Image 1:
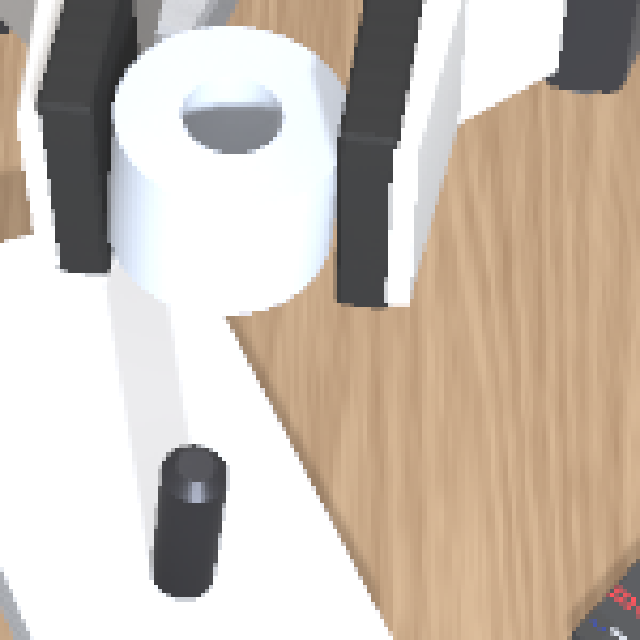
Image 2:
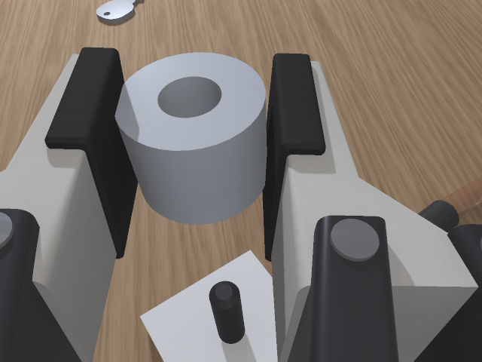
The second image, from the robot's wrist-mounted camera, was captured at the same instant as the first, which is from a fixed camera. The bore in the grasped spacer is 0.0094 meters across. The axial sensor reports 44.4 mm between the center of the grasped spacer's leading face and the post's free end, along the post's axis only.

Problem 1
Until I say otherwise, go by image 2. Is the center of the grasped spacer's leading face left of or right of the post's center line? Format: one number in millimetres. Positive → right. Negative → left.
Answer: 0.6

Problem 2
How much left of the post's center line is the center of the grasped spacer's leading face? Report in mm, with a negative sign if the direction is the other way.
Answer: -0.6

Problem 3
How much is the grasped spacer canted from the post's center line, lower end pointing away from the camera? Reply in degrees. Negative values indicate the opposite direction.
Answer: 0
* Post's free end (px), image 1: [195, 465]
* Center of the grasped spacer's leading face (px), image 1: [219, 225]
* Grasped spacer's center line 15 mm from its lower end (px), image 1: [230, 128]
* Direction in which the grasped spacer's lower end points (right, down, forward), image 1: [0.03, 0.56, 0.83]
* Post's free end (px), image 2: [223, 291]
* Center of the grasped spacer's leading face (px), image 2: [204, 173]
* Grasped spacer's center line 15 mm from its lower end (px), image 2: [191, 107]
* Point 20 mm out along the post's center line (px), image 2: [215, 249]
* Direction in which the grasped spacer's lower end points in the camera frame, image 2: [0.06, 0.65, 0.76]
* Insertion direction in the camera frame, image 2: [0.06, 0.64, 0.76]
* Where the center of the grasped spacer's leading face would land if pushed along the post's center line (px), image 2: [226, 291]
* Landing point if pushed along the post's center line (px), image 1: [190, 465]
